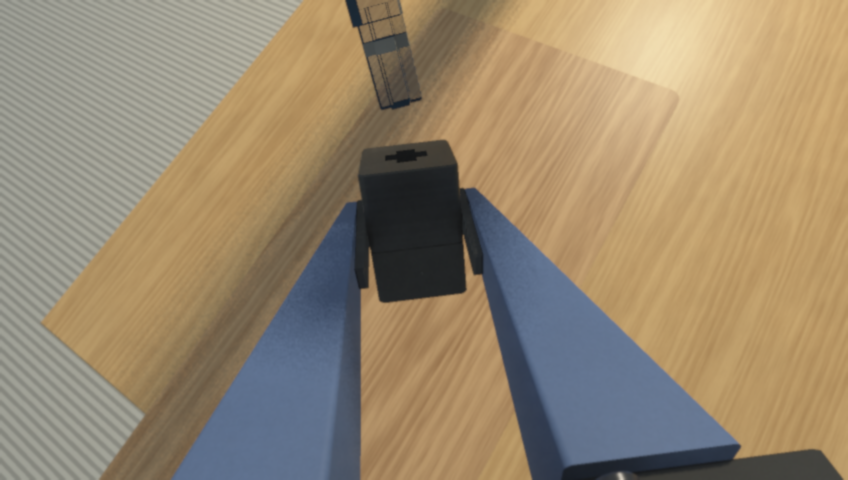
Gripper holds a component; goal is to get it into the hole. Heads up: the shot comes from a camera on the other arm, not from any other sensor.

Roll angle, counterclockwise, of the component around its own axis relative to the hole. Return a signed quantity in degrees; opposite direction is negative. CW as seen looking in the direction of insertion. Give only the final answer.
-3
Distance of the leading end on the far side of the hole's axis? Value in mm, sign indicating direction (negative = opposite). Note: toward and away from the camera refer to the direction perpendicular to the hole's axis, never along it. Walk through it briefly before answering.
Leading end at (401, 103), hole at (406, 155)
Gap along the axis ≈ 12.2 mm
Pushed straight in, it lands at (407, 153)
Its miss has a component of 2.1 px farther from the camera
Scale that way ≈ 1.14 px/mm
Offset = 2.1 / 1.14 = 1.8 mm
Final answer: 1.8
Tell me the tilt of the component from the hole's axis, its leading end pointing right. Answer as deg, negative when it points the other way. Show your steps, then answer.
Leading end at (401, 103)
20 mm back along its center line: (378, 13)
If it were straight, that would be at (390, 10)
The difference has a component of 12.6 px left
At about 4.56 px/mm, that's 12.6 / 4.56 = 2.8 mm
Its tail end leans asin(2.8 / 20) = 8° that way, so its leading end points right
Final answer: 8
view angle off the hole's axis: 74°
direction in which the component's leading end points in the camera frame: [0.24, 0.86, 0.45]
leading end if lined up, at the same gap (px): (400, 105)
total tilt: 8°
